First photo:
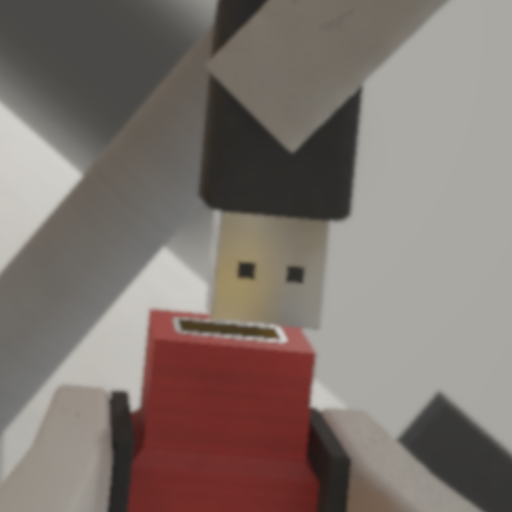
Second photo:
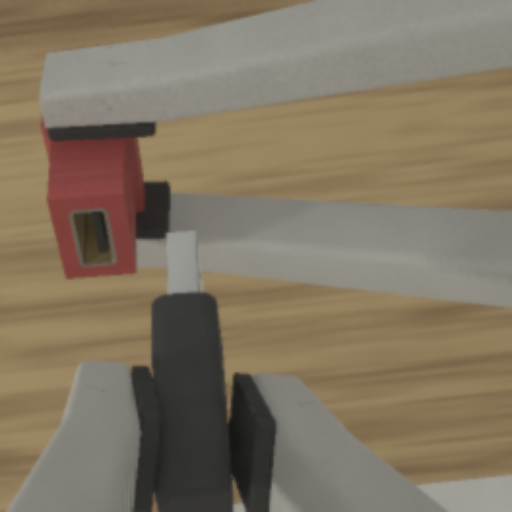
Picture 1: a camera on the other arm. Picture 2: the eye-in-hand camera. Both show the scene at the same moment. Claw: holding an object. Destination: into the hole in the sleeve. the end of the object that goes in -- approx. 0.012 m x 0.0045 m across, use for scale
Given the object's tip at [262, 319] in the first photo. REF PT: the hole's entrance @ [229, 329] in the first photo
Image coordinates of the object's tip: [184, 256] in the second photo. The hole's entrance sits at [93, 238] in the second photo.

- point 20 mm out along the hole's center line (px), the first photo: [245, 168]
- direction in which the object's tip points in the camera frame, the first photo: [-0.09, 1.00, 0.00]
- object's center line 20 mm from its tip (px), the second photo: [189, 376]
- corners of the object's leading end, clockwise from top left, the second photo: [165, 231], [196, 229], [203, 280], [174, 282]
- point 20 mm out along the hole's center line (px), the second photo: [90, 349]
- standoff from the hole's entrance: 6 mm
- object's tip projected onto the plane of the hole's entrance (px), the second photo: [182, 225]
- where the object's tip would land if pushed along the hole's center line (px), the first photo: [256, 373]
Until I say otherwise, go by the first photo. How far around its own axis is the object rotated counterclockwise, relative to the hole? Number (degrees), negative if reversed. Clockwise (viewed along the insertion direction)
+1
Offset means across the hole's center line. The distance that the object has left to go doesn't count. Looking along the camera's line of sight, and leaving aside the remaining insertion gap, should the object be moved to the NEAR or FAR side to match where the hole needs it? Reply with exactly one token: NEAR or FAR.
FAR
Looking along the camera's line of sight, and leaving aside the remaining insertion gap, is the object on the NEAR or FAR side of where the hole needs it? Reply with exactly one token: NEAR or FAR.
NEAR
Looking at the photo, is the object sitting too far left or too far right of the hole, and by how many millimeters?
Too far right, 4 mm
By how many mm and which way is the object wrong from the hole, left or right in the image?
4 mm right
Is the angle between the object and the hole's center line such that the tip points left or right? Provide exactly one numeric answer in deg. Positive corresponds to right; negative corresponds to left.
0
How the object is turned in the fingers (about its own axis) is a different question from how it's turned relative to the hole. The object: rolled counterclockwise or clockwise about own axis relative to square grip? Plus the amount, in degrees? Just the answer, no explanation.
counterclockwise, 14°
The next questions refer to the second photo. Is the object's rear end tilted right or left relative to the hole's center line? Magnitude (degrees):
left, 1°
